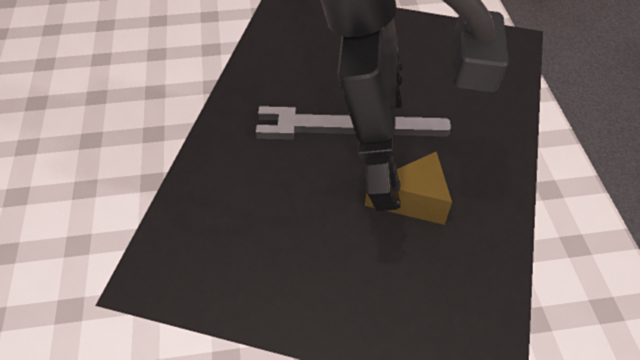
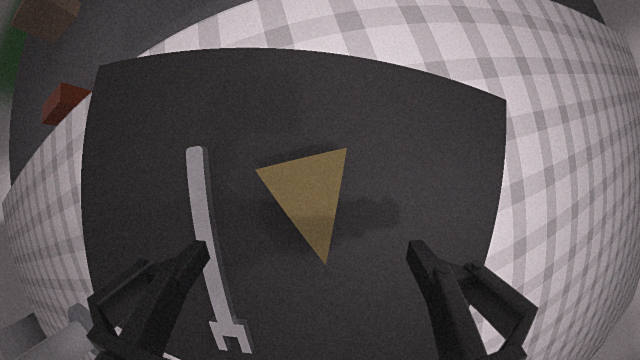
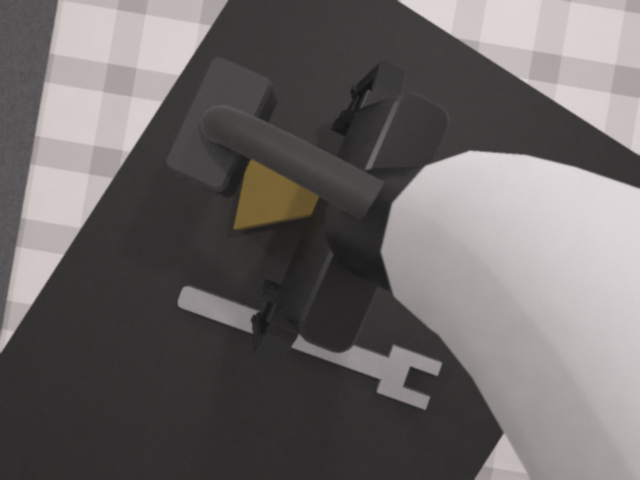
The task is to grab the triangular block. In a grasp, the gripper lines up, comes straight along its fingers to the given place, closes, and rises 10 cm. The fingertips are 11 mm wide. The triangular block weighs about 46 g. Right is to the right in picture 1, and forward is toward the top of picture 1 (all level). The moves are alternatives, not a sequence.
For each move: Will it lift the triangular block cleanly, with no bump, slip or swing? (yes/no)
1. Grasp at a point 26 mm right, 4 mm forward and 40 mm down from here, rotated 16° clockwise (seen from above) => yes
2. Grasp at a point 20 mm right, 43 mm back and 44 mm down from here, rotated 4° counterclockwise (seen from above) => no
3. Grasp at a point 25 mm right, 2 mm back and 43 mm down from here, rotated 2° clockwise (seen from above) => yes
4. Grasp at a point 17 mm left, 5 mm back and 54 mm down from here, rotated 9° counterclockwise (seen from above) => yes
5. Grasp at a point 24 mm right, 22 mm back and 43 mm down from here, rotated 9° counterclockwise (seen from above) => yes
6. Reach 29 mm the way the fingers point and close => no
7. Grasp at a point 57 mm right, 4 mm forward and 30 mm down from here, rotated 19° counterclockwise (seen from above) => no
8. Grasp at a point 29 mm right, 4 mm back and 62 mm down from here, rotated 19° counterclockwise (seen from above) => no
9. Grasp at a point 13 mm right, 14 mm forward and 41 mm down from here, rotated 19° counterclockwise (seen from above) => yes
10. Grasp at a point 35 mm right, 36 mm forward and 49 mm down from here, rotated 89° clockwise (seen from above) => no
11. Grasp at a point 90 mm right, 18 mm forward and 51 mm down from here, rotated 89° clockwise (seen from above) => no
